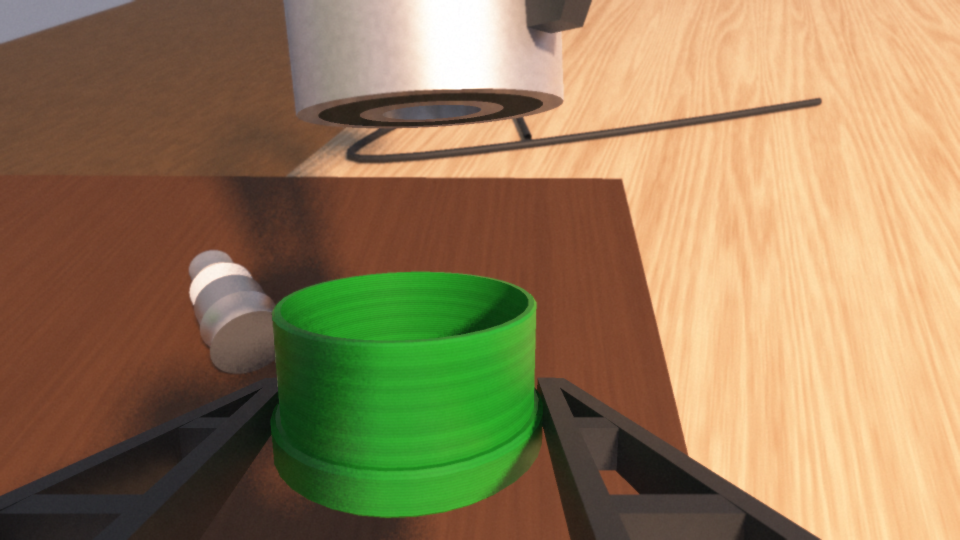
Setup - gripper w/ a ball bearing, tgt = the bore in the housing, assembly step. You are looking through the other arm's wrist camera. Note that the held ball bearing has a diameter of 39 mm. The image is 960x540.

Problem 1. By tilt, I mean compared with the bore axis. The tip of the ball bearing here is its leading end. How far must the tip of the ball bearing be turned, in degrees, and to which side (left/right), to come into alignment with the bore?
3 degrees, left

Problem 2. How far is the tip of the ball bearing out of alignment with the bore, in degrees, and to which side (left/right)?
3 degrees, right

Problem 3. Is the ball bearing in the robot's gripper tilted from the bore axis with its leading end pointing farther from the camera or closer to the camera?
closer
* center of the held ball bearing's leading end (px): [432, 112]
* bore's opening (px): [407, 298]
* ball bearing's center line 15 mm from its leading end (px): [424, 6]
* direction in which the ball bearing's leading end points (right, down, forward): [0.06, 0.99, 0.16]
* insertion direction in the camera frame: [0.00, 0.98, 0.21]
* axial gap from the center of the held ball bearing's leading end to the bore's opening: 29.2 mm
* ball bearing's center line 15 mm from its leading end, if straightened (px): [430, 4]
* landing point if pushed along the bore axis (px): [435, 300]
